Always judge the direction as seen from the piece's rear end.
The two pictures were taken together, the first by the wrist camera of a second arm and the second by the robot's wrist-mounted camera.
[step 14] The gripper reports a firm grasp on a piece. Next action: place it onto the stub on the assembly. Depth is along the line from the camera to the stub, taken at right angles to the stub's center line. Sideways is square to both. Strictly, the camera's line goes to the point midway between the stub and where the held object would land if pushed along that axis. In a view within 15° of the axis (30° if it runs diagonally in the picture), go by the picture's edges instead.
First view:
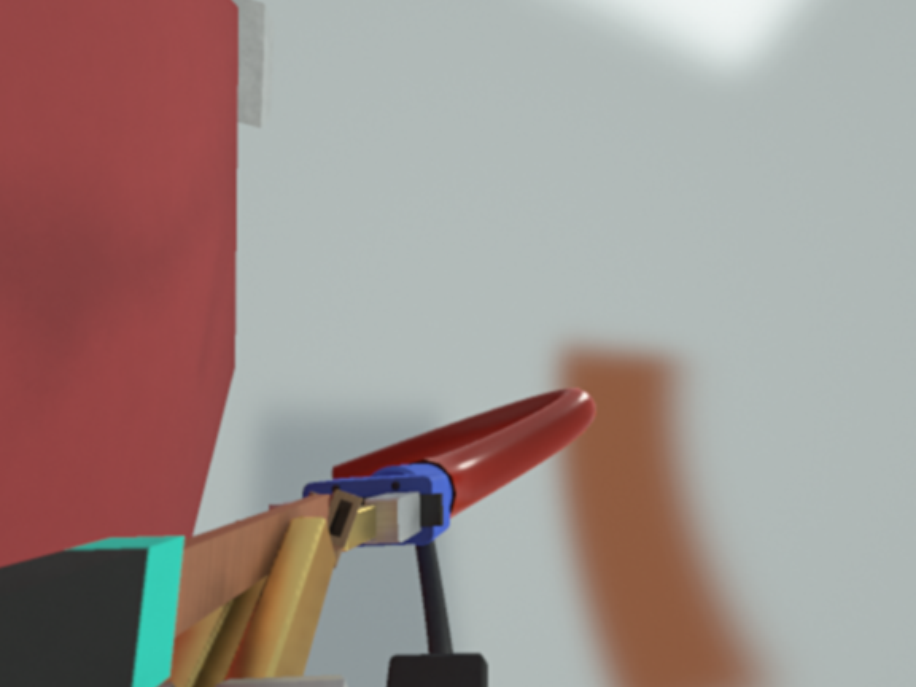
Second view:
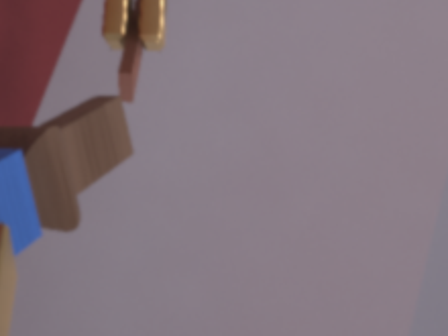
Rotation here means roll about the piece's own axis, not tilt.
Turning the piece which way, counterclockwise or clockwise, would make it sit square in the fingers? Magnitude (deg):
15° clockwise
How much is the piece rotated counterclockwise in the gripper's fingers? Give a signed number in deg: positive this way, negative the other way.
15
